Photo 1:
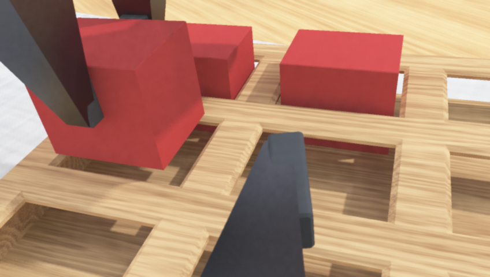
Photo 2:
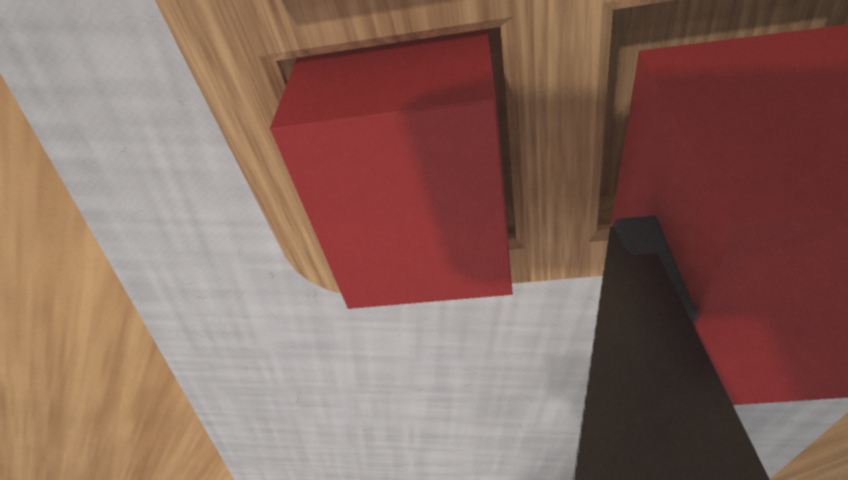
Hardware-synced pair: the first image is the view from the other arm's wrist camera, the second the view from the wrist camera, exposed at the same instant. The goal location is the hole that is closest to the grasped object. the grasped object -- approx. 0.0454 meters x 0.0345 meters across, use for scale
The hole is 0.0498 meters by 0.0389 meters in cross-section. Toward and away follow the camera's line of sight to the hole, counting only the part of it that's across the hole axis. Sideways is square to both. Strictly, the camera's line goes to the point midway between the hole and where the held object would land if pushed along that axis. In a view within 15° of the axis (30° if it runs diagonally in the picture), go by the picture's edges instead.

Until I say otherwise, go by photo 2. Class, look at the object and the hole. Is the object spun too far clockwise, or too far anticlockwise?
clockwise

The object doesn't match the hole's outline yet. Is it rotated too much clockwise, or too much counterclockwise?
It's rotated too much clockwise.

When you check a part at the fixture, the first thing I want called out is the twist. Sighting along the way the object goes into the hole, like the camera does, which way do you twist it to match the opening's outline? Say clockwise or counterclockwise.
counterclockwise

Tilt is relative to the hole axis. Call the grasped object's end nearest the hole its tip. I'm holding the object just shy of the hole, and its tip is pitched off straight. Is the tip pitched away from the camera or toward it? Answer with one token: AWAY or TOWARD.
TOWARD

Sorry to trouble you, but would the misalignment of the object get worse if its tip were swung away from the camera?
No

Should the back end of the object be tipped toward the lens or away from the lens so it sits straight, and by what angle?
Toward the lens, 3°

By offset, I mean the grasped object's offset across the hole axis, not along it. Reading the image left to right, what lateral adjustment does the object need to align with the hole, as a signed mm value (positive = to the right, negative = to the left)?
+1.4 mm

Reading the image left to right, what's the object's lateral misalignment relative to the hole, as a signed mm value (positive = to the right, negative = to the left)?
-1.4 mm

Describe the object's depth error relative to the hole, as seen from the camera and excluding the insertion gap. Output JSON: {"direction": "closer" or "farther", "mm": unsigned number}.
{"direction": "farther", "mm": 2.4}

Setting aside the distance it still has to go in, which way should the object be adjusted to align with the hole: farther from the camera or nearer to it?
Nearer
